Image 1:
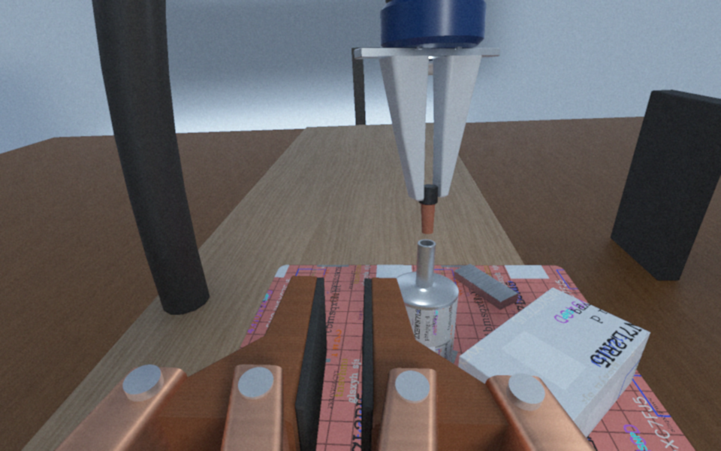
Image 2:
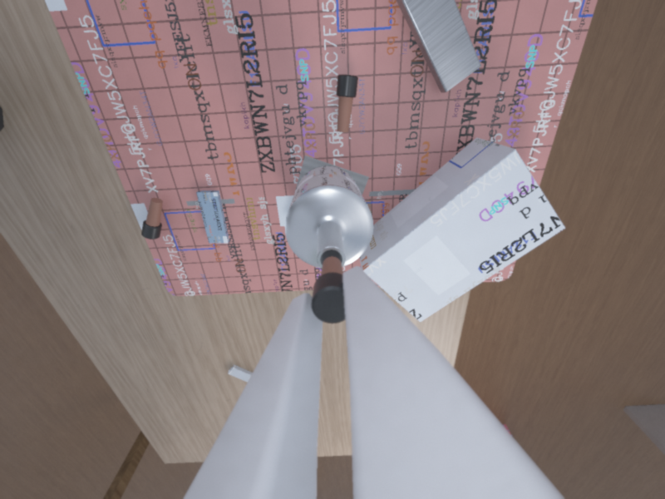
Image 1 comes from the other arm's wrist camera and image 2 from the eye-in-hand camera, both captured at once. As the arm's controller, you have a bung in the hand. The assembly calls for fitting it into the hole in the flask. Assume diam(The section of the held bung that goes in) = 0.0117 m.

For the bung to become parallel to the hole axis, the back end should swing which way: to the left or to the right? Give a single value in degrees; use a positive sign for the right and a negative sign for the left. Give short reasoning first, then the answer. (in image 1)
Leading end at [427, 232]
30 mm back along its center line: [428, 198]
If it were straight, that would be at [429, 199]
The difference has a component of 1.2 px to the left
At about 1.2 px/mm, that's 1.2 / 1.2 = 1.0 mm
Its back end leans asin(1.0 / 30) = 2° that way, so its leading end points to the right
Final answer: 2

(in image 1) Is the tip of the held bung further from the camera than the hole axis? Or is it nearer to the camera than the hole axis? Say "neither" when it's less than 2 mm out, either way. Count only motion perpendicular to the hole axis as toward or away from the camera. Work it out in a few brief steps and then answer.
Image 1: leading end at [427, 232], hole at [426, 242]
Image 2: leading end at [332, 265], hole at [331, 259]
Let g be the gap along the axis, d the offset away from image 1's camera, and s the offset to the right in image 1
s ≈ 0.0 mm
In image 1 it looks 9.2 mm out along the axis: 0.91 g + 0.42 d = 9.2
In image 2 it looks 3.0 mm out along the axis: 0.46 g - 0.89 d + 0.1 s = 3.0
Solving: g = 9.4 mm, d = 1.5 mm
Final answer: neither

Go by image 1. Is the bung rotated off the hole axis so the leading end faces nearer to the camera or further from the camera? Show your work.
If it were straight, the bung would be seen about 67° from end-on
It's seen about 72° from end-on
Its back end leans 72 - 67 = 5° further from the camera, so its leading end points nearer to the camera
Final answer: nearer
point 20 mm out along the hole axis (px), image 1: [427, 221]
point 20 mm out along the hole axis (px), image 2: [332, 278]
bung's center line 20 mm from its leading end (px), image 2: [332, 282]
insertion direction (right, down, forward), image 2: [-0.03, -0.42, 0.91]
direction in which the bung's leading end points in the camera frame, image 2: [-0.01, -0.33, 0.95]
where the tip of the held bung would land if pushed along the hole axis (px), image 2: [331, 257]
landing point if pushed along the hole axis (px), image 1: [426, 242]
